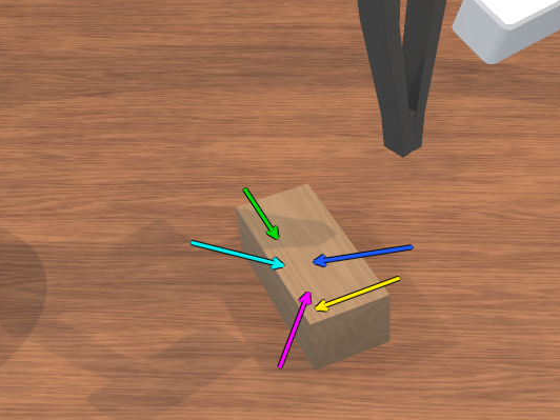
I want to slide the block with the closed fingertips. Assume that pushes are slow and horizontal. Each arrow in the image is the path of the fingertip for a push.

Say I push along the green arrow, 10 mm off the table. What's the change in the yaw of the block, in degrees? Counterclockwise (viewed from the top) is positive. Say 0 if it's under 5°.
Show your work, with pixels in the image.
The push goes from (245, 189) to (276, 237).
In the image, it goes mostly down.
The center of mass is at (310, 272). Projected to the push's height, it's at (311, 283).
The push's line passes through the center of mass.
Pushing down, through the center of mass, slides it with almost no turn.
Answer: 0
